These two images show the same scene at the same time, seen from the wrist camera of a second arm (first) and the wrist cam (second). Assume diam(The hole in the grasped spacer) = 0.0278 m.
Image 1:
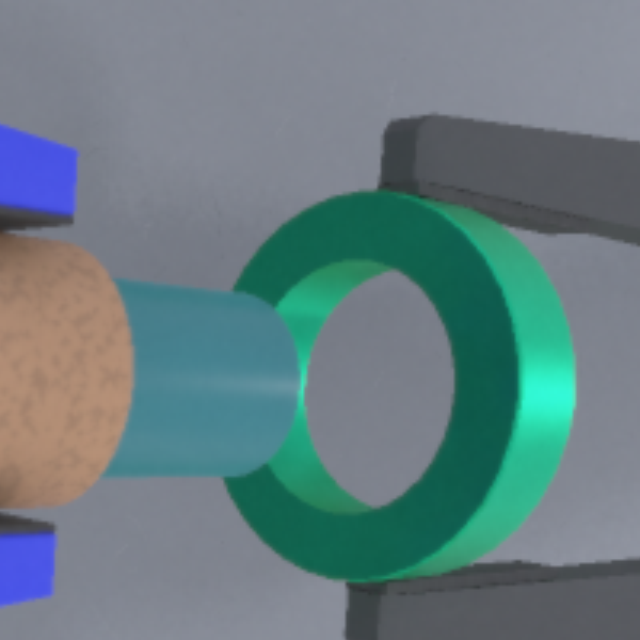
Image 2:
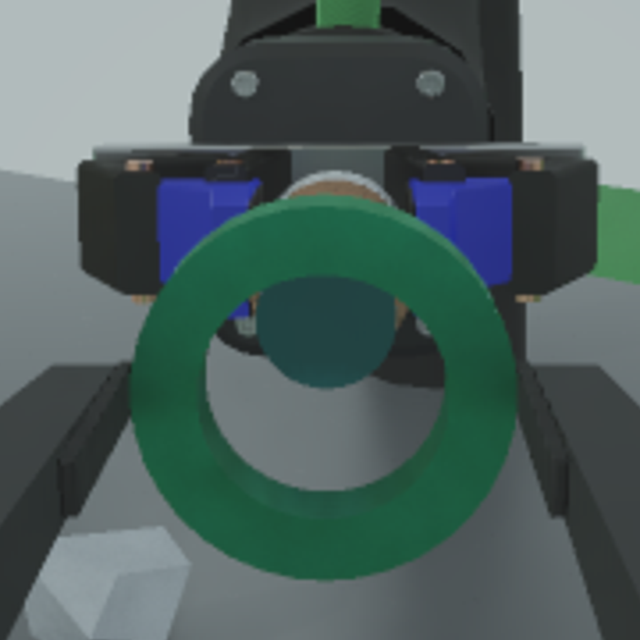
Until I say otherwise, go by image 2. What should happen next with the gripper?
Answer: It's lined up and straight, so slide it straight on.
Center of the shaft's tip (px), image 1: [229, 385]
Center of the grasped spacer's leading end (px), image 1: [343, 387]
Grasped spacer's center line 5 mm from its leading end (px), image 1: [372, 389]
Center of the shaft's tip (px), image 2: [325, 320]
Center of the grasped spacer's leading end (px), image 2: [325, 377]
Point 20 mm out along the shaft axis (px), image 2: [321, 358]
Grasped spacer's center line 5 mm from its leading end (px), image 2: [324, 388]
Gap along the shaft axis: 2.02 cm
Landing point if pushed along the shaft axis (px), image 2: [329, 337]
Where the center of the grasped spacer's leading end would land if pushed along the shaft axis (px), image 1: [213, 380]
